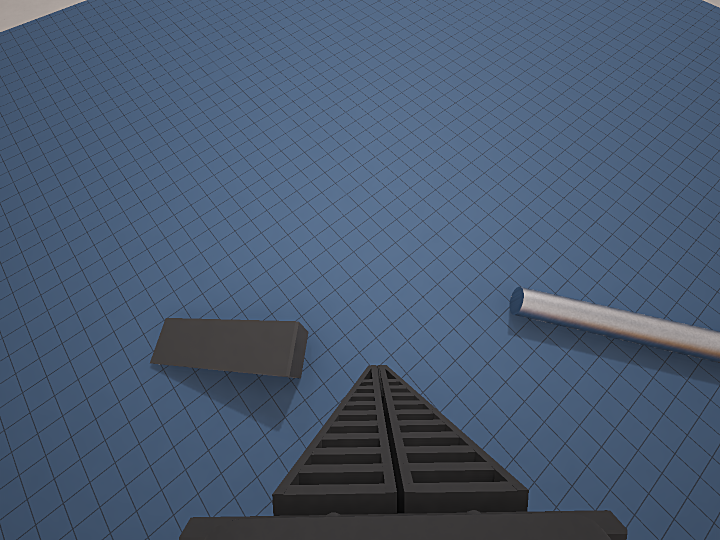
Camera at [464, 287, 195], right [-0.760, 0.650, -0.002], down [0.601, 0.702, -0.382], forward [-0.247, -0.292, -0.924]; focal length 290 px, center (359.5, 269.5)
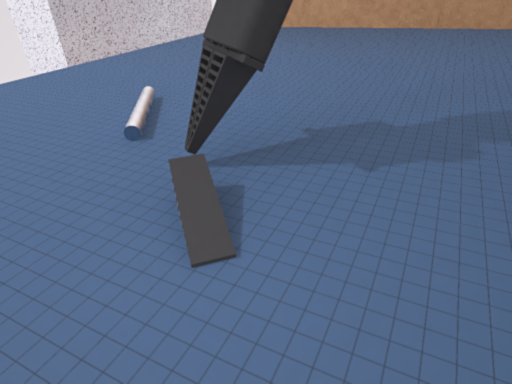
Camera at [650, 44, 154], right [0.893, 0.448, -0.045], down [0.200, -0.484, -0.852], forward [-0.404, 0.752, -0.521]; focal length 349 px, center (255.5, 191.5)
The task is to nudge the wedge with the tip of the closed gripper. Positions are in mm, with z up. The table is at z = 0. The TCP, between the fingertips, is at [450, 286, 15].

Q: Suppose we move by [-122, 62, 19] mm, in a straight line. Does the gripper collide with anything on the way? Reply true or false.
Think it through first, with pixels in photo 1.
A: Path of the gripper's tip: [377, 372] to [614, 310]
Height above the table: 15 mm to 35 mm
Nothing is in the way.
Answer: false

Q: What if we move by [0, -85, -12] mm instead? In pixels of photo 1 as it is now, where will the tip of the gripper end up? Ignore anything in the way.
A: [296, 277]
